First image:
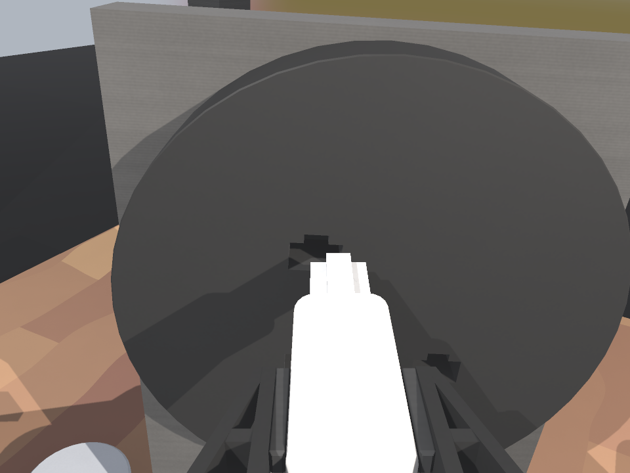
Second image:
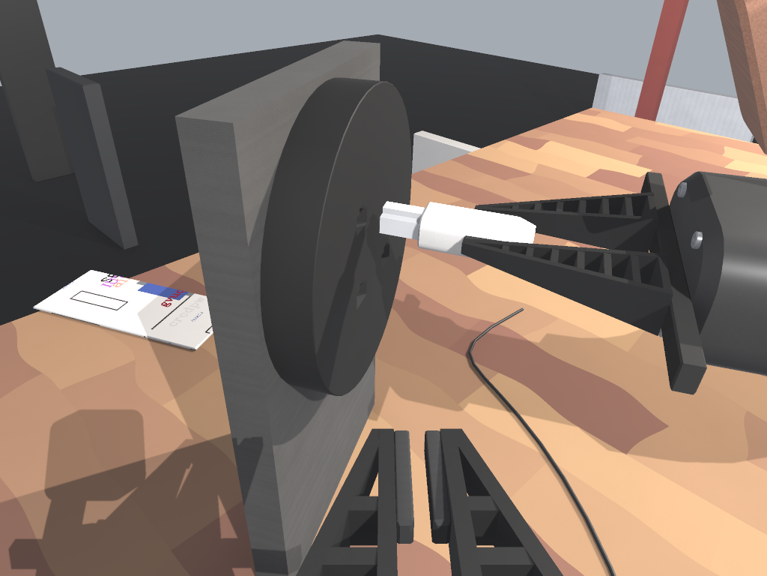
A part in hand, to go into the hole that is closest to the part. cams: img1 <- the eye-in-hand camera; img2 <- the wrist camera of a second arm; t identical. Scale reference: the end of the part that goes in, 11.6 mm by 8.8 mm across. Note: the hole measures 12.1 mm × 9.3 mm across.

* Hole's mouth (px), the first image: [315, 257]
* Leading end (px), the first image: [337, 274]
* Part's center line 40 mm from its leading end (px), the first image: [348, 428]
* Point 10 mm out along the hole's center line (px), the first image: [315, 282]
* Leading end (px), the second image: [383, 217]
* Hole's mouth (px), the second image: [361, 220]
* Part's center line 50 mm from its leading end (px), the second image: [520, 241]
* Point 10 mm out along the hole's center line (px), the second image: [388, 224]
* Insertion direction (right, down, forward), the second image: [-0.96, -0.17, 0.23]
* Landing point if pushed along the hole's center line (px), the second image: [366, 214]
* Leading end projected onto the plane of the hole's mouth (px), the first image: [336, 258]

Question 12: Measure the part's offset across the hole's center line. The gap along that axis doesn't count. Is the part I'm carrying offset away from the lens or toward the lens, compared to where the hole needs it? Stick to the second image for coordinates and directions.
It's offset away from the lens.

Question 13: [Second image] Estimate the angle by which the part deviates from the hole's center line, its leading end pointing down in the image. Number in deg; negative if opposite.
-1.5

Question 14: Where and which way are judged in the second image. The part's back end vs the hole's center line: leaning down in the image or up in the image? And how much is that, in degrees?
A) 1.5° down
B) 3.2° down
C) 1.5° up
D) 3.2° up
A

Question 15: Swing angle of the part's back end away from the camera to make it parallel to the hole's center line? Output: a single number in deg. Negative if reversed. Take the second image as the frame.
-0.9

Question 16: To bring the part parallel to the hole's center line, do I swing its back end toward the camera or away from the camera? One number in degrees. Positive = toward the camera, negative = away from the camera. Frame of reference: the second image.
+0.9
